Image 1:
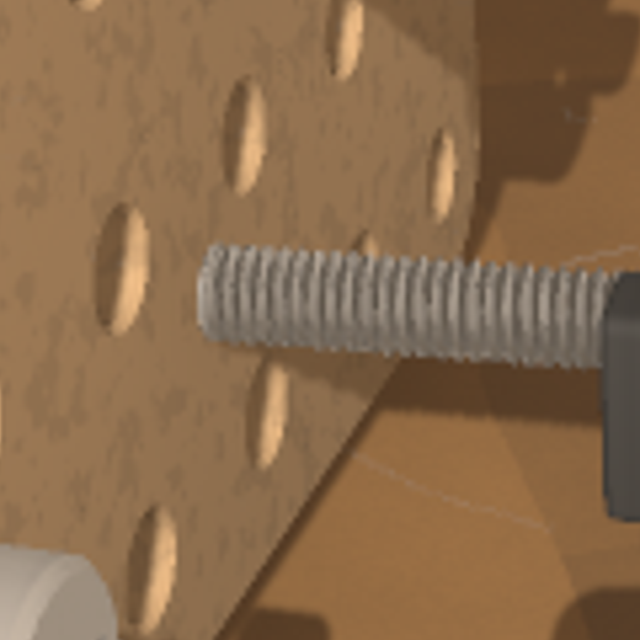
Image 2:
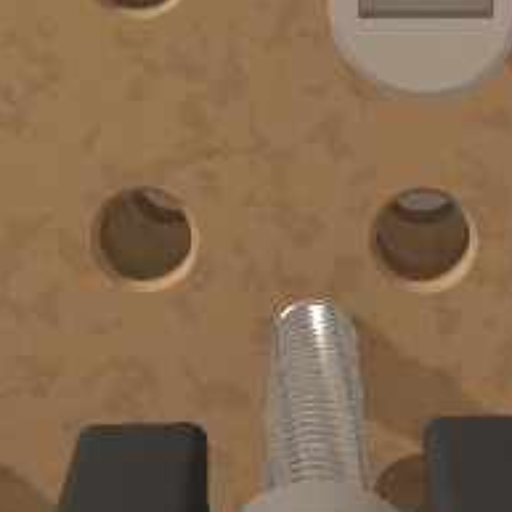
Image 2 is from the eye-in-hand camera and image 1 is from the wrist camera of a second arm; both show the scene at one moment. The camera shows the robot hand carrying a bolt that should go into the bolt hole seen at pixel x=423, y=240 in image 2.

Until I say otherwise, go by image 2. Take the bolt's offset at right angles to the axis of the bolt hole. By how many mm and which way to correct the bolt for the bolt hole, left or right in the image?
9.3 mm right

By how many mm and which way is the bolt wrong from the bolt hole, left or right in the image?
9.3 mm left

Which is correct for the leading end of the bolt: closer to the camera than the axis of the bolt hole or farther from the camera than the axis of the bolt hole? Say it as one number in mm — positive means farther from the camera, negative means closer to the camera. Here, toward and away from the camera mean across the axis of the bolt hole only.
9.8

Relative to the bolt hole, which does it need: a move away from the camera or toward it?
toward

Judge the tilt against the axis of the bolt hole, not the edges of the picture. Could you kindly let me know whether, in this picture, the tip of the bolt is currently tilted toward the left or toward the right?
The tip is tilted toward the left.
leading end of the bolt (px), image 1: [211, 291]
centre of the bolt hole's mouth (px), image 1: [243, 136]
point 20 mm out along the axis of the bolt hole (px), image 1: [480, 154]
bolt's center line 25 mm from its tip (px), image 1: [522, 314]
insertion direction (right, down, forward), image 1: [-0.93, -0.05, 0.36]
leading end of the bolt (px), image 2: [314, 338]
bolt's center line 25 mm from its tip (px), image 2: [315, 469]
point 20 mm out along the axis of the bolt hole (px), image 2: [425, 326]
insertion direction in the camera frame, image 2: [0.02, -0.14, 0.99]
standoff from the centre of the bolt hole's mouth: 0.4 mm
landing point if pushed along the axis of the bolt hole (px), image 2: [314, 336]
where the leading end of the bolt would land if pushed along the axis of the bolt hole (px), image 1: [207, 291]
